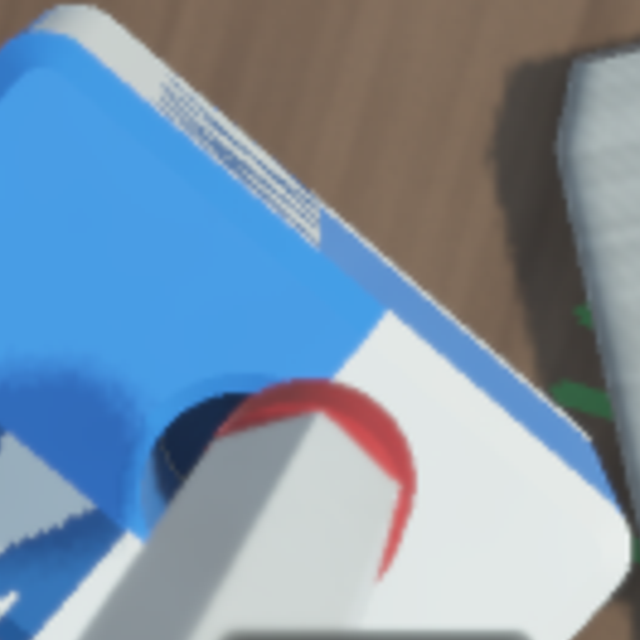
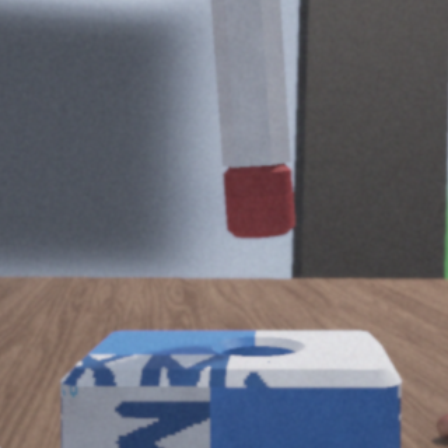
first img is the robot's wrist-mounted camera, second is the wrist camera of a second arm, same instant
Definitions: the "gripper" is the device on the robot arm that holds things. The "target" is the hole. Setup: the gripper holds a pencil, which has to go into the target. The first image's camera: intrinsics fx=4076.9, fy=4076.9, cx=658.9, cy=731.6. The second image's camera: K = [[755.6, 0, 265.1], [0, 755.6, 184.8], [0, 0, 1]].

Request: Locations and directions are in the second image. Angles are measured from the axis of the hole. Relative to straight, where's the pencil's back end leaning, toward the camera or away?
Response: It's leaning toward the camera.

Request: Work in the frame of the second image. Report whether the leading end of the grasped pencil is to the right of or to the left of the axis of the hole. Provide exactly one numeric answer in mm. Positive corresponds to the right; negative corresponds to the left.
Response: 0.5

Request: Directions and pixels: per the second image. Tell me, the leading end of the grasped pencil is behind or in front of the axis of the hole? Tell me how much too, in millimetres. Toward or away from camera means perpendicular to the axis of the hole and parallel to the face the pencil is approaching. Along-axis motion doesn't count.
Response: 4.9 mm behind

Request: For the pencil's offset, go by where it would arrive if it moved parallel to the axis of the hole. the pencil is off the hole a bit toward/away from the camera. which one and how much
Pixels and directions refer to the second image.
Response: away, 4.9 mm
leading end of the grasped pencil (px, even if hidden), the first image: (314, 476)
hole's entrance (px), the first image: (245, 498)
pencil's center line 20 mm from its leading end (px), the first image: (272, 559)
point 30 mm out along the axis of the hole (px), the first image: (234, 615)
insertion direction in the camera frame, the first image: [-0.08, -0.22, 0.97]
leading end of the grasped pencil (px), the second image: (261, 234)
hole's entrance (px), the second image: (258, 346)
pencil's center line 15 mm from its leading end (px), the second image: (254, 127)
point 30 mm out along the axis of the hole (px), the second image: (257, 121)
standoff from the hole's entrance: 14.6 mm
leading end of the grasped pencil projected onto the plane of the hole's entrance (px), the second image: (261, 338)
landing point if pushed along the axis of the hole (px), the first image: (314, 429)
